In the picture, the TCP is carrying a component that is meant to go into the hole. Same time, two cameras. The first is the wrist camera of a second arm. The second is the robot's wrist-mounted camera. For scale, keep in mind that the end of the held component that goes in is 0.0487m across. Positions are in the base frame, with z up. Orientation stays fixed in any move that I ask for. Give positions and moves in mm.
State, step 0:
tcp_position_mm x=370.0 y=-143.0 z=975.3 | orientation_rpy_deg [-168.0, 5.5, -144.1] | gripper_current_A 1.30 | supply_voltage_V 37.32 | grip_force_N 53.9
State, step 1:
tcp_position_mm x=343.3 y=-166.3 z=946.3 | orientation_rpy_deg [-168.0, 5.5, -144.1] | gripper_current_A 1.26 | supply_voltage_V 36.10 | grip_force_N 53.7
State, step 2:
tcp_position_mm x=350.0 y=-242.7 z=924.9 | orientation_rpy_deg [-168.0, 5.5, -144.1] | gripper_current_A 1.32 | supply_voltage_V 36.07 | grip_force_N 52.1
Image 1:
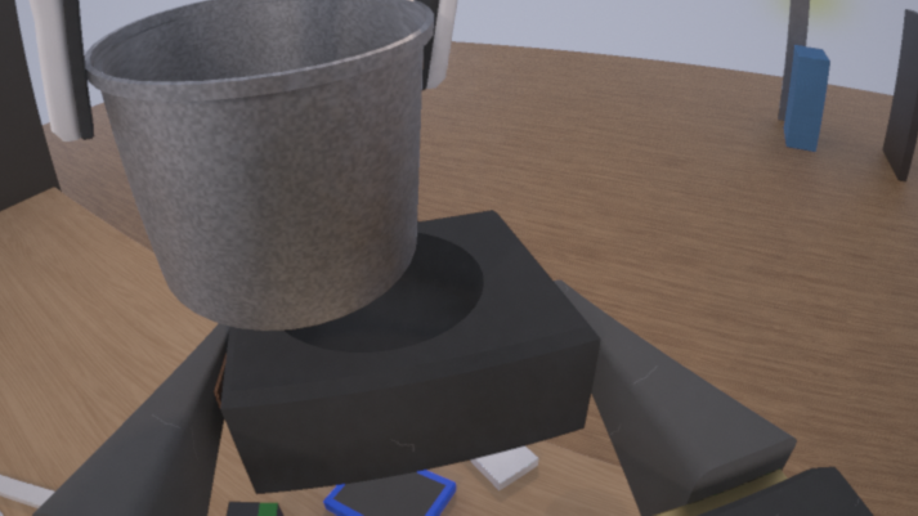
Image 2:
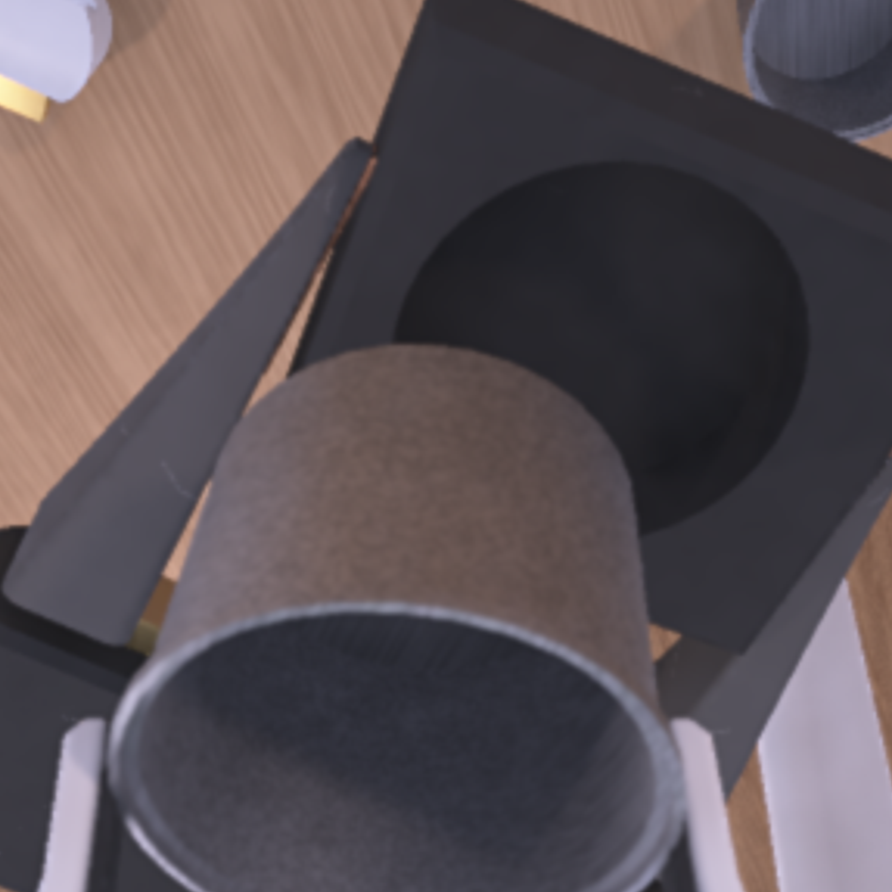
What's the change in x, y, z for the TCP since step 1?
x=6.7 y=-76.4 z=-21.4
